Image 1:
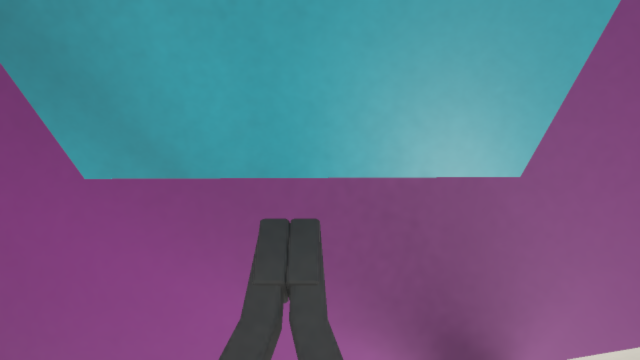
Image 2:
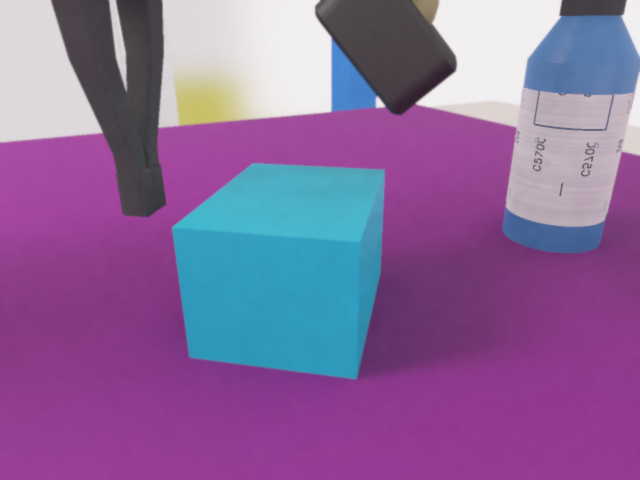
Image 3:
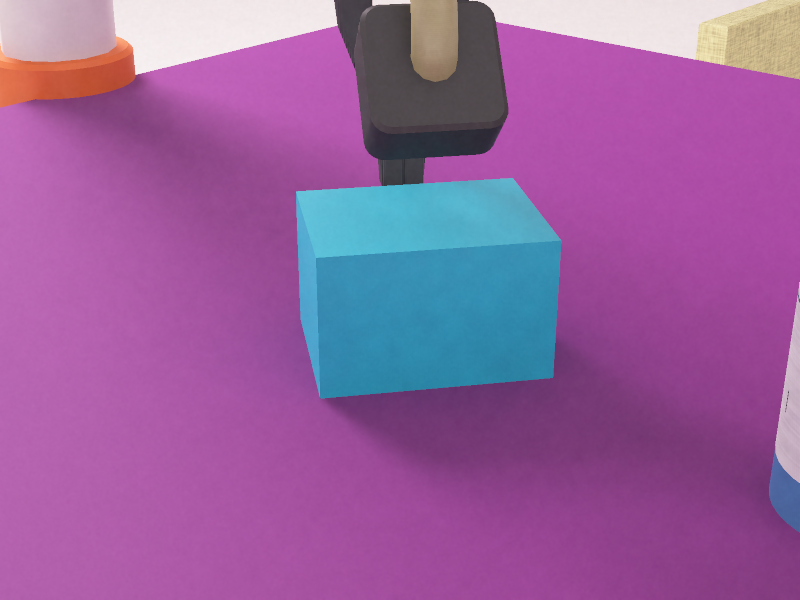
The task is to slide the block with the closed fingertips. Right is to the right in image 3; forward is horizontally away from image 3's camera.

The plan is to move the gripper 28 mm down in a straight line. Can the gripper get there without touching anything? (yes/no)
yes
